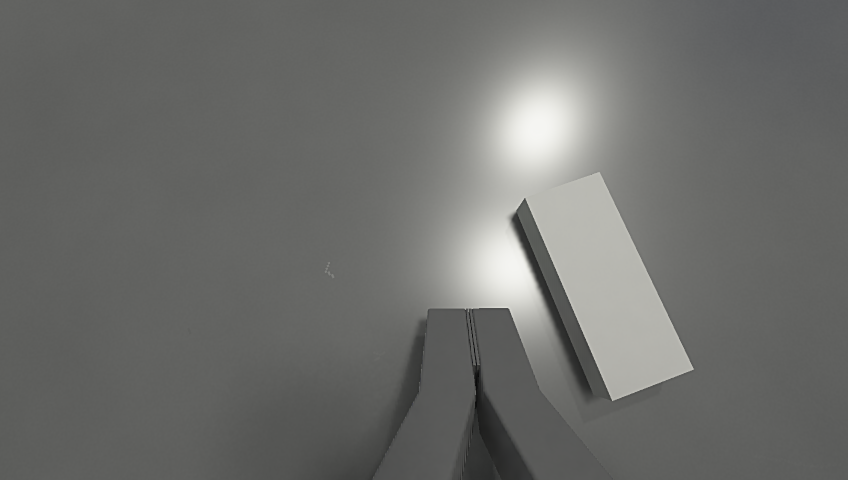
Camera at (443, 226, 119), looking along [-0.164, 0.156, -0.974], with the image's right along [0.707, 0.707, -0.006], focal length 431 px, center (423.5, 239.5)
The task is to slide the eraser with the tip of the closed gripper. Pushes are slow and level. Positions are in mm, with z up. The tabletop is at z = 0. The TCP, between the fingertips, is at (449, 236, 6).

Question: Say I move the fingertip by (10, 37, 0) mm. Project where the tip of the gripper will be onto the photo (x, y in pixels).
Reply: (590, 256)

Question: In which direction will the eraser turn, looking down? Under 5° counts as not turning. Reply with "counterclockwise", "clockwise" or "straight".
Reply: clockwise
